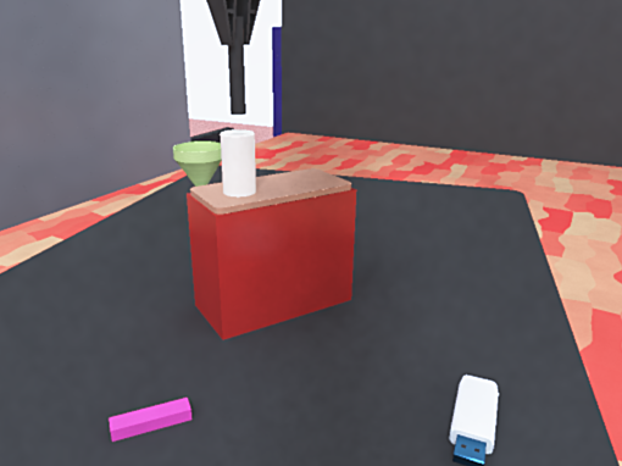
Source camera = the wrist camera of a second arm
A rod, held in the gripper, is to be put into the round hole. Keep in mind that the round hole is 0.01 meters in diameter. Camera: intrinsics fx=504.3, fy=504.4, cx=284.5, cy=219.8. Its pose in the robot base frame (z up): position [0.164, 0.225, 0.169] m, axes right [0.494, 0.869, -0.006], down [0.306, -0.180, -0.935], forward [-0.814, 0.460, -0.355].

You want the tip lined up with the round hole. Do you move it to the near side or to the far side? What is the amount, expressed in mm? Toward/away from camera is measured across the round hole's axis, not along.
Can't tell exactly from this view: somewhere between 4.0 mm to the near side and 11.0 mm to the far side. I'd look again from closer, or from another side.
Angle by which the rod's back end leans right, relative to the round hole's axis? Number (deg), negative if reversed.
0
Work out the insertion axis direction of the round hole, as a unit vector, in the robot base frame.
[0.00, 0.00, -1.00]
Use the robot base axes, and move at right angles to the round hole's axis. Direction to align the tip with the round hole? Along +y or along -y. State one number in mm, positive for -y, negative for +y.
0.4
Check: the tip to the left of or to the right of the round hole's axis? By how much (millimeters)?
0.9 mm right
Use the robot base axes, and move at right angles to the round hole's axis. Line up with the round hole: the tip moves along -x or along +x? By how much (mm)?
1.4 mm -x
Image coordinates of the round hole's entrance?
(237, 132)
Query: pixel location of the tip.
(238, 114)
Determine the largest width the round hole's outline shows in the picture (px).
18
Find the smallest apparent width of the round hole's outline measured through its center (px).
3
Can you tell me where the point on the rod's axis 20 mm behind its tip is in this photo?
(236, 76)
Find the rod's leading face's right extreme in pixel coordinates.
(246, 113)
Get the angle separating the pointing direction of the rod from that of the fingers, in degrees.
0
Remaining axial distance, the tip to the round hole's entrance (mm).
10.6 mm
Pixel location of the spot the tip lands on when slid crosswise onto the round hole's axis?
(236, 113)
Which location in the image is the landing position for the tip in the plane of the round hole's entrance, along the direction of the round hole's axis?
(239, 133)
